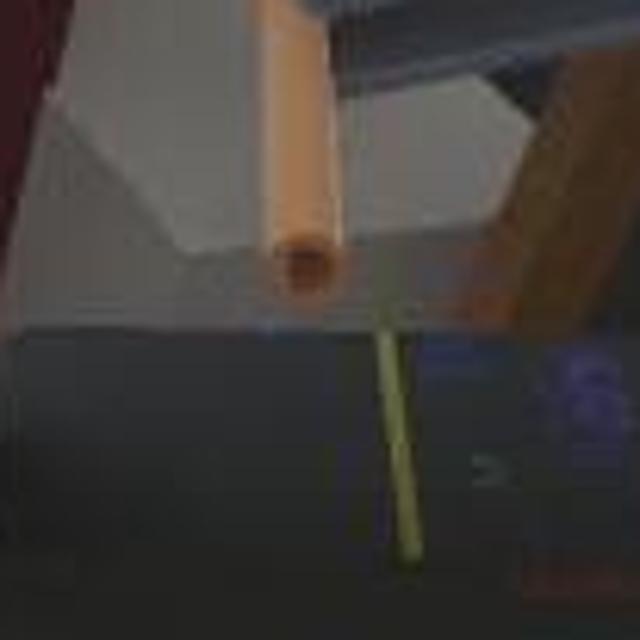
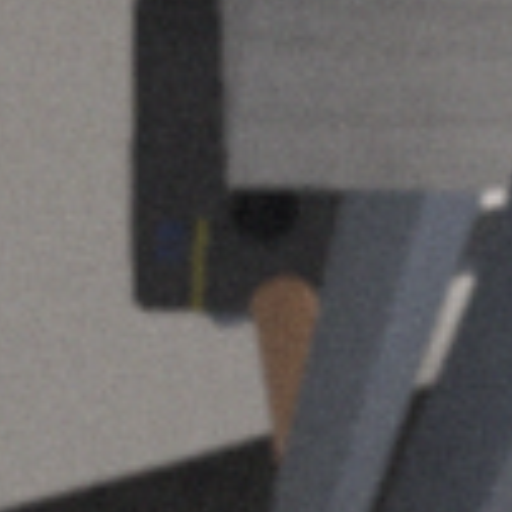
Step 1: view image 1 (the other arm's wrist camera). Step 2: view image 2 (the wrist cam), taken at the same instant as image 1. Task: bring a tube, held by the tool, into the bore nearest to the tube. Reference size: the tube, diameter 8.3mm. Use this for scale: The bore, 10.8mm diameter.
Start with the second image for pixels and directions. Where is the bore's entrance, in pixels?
(265, 213)
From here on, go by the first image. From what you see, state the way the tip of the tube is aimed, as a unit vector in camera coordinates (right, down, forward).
[0.06, 0.68, -0.73]
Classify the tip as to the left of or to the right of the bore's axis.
right
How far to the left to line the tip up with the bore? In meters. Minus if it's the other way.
0.0064
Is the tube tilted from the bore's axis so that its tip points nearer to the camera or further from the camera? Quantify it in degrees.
0°
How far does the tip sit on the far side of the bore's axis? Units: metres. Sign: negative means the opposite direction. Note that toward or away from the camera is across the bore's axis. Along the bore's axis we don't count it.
0.0021
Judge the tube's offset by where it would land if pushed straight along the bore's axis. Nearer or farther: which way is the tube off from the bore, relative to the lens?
Farther
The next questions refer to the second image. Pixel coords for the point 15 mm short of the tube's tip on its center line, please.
(296, 366)
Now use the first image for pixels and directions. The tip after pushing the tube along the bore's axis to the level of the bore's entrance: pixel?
(326, 528)
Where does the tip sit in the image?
(306, 271)
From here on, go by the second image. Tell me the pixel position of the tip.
(283, 307)
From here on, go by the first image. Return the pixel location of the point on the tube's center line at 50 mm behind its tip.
(294, 55)
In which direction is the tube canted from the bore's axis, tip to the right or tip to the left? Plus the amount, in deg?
left, 1°
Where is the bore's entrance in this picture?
(246, 511)
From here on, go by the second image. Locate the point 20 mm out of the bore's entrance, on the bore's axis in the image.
(277, 274)
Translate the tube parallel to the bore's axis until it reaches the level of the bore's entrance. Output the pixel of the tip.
(258, 171)
